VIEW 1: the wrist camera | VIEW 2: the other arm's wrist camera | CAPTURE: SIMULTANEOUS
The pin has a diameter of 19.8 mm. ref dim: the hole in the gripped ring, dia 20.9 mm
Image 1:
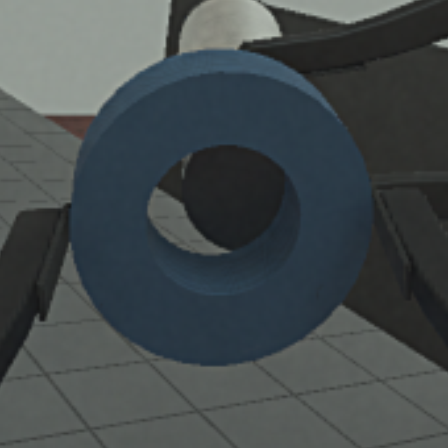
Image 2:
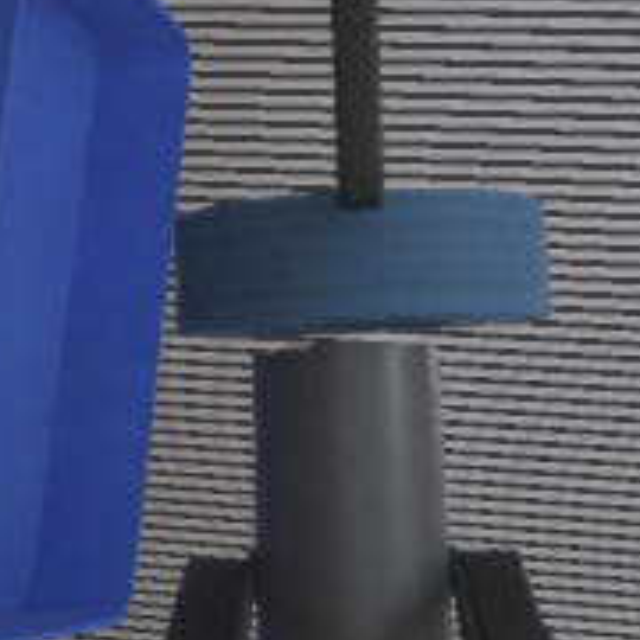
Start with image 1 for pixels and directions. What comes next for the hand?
Swing the gripped ring's back end 5° to the left, pivoting on its leading end. Move the gripped ring 4.8 mm to the right and 2.3 mm away from the viewer. Then push it straight on.

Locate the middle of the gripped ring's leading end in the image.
[214, 185]

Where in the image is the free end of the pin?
[247, 189]

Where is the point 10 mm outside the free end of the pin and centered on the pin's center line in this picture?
[250, 215]

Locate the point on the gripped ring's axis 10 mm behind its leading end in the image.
[222, 213]

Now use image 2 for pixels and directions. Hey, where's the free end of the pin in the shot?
[345, 354]

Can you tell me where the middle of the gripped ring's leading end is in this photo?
[364, 327]

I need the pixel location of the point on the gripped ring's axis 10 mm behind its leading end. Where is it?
[359, 237]

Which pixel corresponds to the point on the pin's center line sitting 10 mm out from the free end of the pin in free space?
[342, 261]

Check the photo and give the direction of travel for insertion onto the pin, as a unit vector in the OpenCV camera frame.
[0.03, 0.97, -0.26]

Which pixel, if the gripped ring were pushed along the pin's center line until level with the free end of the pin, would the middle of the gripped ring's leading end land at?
[365, 358]

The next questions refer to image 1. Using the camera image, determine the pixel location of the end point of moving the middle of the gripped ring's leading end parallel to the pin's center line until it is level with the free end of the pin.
[214, 176]

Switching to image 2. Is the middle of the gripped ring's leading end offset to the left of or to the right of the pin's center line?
Right

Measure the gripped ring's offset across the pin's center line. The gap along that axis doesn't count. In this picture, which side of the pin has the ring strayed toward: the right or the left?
It has strayed toward the right.
